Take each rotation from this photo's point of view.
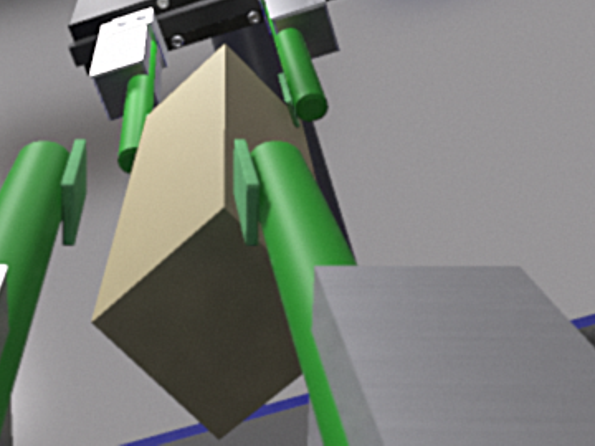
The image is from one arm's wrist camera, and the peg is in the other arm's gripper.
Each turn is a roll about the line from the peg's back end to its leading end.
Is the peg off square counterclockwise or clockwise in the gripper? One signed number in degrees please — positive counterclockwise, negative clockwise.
26
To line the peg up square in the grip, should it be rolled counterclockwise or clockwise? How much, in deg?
26° clockwise
